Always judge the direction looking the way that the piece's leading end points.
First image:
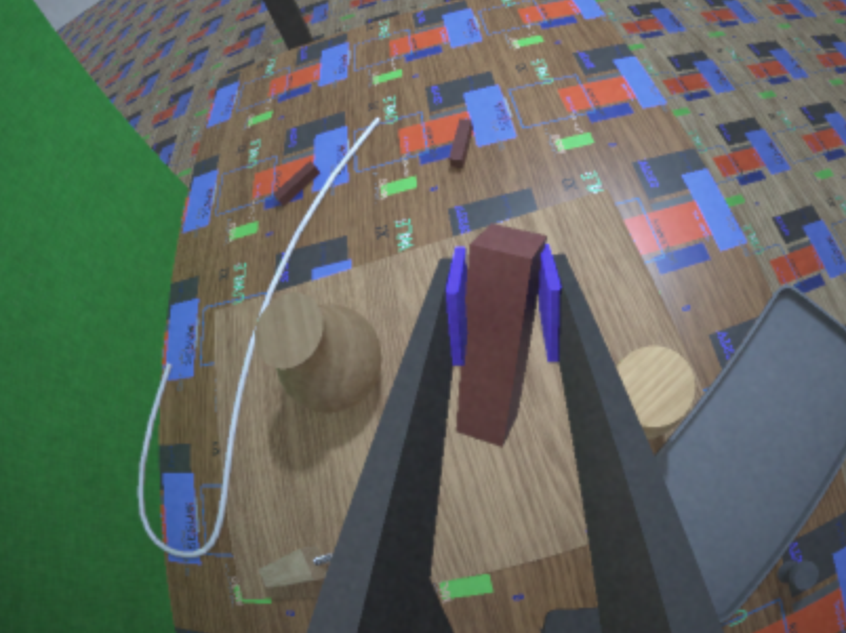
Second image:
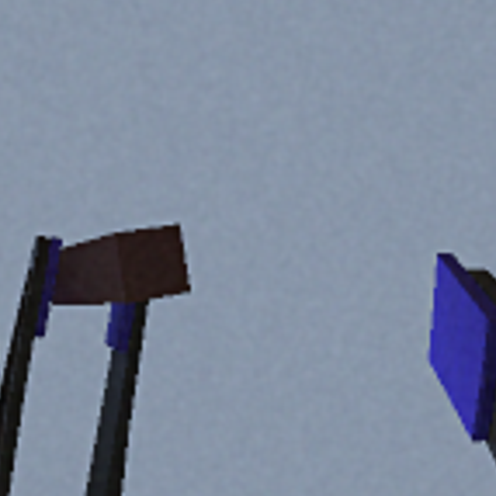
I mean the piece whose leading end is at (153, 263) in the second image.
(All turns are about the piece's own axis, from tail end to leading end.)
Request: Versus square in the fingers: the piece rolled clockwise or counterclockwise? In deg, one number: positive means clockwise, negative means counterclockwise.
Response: 20
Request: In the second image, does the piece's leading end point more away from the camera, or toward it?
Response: Toward
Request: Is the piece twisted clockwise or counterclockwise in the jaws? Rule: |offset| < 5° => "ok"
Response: Clockwise
